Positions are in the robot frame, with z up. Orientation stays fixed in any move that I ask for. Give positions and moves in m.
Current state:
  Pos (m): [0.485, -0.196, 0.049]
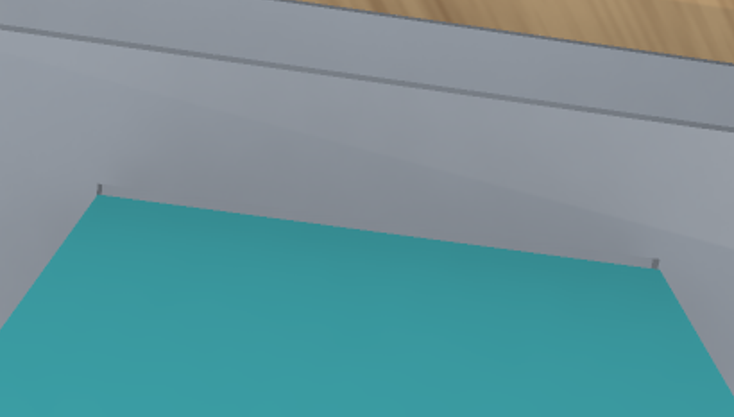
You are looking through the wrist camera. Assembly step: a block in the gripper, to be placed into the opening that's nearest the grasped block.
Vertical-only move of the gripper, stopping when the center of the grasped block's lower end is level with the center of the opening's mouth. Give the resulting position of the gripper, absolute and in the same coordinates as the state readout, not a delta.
[0.485, -0.196, 0.048]
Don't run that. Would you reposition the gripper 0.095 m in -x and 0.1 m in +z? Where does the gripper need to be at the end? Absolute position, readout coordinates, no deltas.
[0.390, -0.196, 0.149]
